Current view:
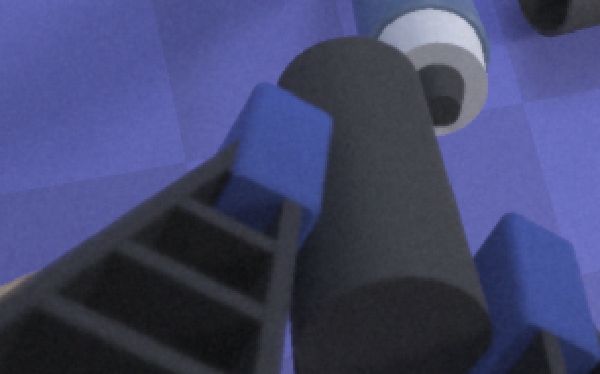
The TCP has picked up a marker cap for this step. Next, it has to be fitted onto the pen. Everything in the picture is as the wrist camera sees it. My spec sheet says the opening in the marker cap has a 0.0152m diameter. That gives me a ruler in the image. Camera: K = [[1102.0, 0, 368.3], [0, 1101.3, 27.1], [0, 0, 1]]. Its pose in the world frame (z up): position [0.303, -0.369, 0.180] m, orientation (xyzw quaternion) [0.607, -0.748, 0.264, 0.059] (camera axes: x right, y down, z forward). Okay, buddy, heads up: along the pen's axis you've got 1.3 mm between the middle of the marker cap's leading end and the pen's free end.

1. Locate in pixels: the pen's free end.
[442, 111]
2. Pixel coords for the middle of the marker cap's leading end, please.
[347, 97]
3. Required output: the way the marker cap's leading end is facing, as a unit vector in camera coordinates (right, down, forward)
[-0.13, -0.52, 0.84]
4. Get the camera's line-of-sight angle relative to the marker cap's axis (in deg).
36
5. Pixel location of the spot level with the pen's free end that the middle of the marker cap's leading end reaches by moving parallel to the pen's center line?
[347, 92]
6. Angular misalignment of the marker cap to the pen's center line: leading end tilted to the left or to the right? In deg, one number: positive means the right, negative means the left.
-1
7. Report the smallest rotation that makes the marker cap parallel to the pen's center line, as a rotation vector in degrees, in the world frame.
[0, 6, -4]
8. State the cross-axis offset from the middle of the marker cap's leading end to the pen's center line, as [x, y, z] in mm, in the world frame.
[-4.7, -10.6, 2.0]
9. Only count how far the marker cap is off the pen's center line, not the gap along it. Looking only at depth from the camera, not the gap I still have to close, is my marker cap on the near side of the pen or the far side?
It's on the near side.
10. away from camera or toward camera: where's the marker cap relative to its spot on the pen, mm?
toward camera, 5.3 mm
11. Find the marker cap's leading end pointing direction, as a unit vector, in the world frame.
[0.72, -0.35, -0.60]
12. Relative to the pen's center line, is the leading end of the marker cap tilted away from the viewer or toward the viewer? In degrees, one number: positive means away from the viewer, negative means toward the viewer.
-8
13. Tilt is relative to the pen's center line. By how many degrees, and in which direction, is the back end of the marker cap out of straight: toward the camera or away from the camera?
8°, away from the camera
